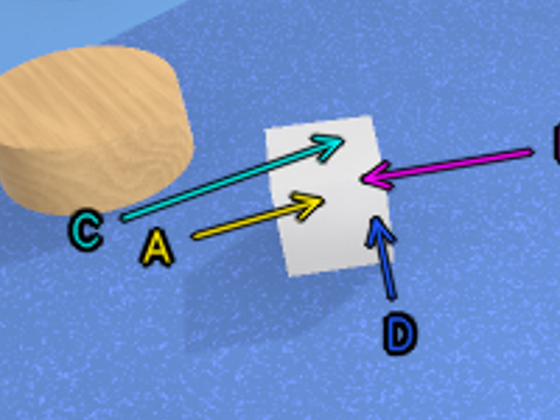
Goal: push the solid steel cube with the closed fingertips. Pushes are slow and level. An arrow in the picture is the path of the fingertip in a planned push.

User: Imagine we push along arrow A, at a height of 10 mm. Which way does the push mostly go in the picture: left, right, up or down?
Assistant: right

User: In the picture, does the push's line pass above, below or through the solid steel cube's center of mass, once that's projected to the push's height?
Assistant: Above it

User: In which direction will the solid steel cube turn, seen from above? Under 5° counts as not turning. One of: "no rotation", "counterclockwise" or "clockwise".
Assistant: clockwise
